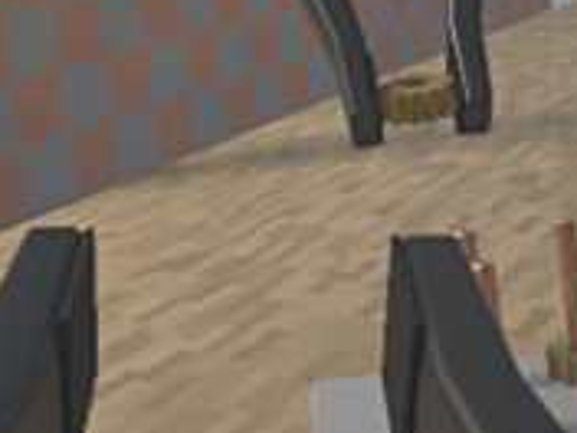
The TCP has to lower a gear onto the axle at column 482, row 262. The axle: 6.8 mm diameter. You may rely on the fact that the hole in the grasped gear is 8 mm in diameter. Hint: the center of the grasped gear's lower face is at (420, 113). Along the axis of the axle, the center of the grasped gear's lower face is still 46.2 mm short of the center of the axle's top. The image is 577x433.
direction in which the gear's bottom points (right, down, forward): [0.19, 0.98, 0.12]
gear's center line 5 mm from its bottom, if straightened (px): (418, 95)
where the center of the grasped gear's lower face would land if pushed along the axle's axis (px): (441, 274)

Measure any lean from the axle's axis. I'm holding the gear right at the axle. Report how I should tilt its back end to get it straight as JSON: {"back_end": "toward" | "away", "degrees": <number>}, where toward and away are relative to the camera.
{"back_end": "away", "degrees": 6}

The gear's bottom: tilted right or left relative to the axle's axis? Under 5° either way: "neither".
neither

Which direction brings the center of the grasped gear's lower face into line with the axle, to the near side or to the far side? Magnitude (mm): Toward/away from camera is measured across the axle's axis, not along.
Can't tell exactly from this view: probably between 4 mm to the far side and 16 mm to the far side. A closer look or another angle would help.
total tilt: 7°
